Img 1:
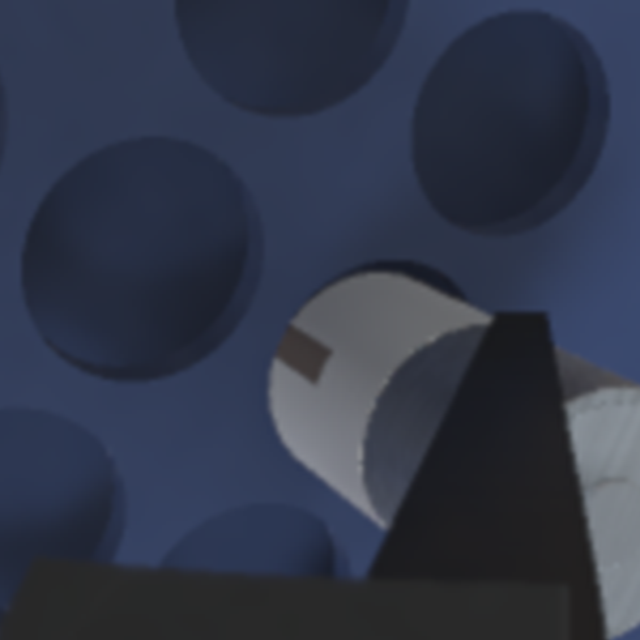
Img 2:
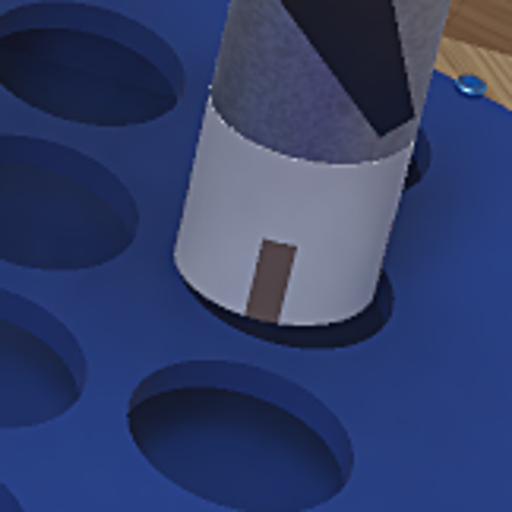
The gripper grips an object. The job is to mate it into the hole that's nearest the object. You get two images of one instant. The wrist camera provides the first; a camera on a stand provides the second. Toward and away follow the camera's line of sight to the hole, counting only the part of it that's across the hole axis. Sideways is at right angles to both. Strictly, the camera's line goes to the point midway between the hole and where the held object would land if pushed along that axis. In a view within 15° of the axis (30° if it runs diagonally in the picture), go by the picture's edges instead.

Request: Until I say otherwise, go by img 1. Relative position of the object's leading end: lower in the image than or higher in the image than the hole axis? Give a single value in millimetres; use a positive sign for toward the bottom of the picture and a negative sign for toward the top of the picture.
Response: 1.5
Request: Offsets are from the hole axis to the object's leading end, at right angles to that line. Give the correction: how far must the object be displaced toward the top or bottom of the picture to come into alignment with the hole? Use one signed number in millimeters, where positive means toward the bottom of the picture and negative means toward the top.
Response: -1.5 mm
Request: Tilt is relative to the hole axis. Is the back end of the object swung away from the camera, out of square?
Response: No
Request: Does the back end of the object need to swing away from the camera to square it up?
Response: Yes
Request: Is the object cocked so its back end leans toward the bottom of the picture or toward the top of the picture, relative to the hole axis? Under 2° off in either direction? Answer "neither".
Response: up
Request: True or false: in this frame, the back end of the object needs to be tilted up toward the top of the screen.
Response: False
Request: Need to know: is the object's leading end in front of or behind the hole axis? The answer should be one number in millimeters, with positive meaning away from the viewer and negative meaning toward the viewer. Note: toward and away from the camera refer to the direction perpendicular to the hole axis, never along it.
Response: -1.4
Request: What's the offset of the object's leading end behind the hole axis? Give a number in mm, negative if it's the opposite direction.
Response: -1.4
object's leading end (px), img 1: (369, 377)
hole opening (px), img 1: (378, 369)
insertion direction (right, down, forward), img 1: [-0.56, -0.19, 0.81]
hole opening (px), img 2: (285, 277)
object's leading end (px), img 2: (274, 270)
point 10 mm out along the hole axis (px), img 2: (305, 220)
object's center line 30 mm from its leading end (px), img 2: (320, 77)
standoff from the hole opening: 1.5 mm
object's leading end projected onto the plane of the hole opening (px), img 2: (271, 278)
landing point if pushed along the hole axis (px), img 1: (363, 373)
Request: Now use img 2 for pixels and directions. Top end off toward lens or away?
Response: away
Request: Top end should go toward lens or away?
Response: toward
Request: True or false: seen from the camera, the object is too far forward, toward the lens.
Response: True
